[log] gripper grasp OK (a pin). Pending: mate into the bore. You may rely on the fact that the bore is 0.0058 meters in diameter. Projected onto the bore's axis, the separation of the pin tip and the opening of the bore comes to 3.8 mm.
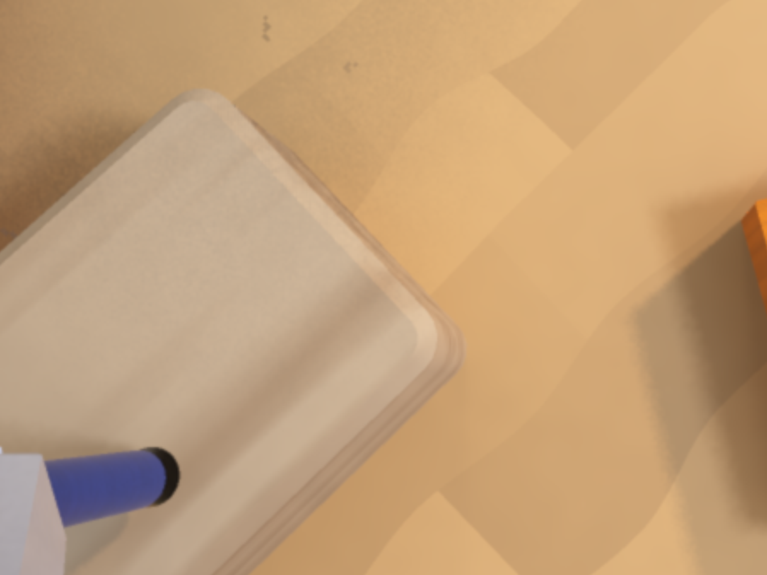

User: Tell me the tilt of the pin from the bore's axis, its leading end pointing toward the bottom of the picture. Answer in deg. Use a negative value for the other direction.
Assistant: +0.3
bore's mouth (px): [150, 476]
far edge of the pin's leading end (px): [108, 485]
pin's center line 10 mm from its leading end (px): [98, 486]
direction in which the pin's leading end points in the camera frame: [-0.01, 0.21, 0.98]
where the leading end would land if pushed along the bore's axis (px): [150, 476]
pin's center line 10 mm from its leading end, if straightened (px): [98, 487]
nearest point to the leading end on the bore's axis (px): [137, 479]
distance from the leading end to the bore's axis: 0.0 mm
